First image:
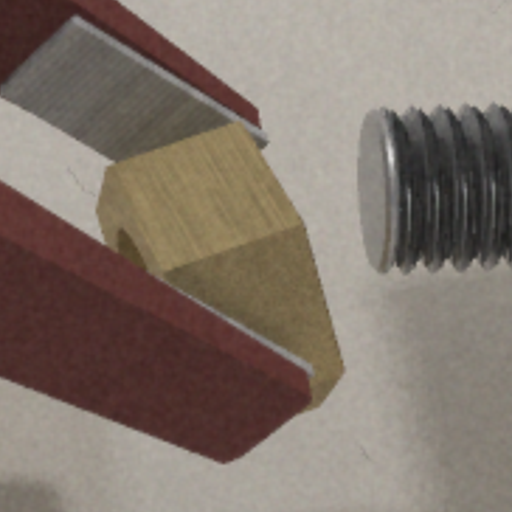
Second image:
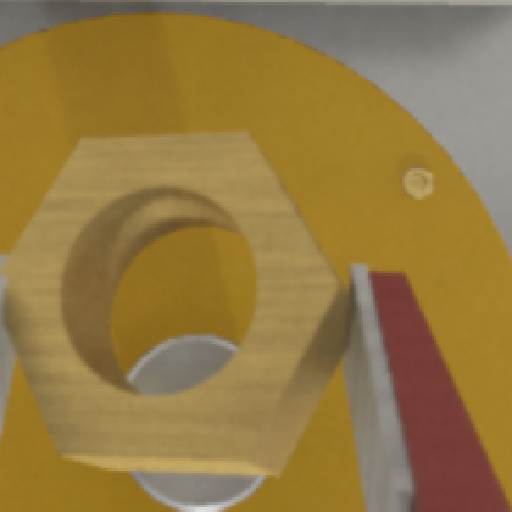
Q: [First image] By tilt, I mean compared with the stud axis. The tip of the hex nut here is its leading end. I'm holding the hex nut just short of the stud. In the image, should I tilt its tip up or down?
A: Down
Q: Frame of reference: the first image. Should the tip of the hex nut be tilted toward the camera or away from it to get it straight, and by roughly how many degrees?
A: Toward the camera, 5°
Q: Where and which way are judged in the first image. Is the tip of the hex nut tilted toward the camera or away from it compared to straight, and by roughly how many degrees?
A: Away from the camera, 5°
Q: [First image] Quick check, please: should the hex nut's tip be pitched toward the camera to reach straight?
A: Yes
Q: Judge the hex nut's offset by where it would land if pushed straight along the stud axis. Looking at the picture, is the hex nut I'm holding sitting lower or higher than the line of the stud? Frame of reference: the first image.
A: lower
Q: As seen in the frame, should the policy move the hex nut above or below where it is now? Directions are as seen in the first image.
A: Above
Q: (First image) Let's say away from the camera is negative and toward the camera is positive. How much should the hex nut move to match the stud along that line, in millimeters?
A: +7.8 mm
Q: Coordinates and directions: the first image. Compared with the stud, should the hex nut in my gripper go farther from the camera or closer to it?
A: It should go closer to the camera.
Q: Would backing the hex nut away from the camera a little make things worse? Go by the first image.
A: Yes
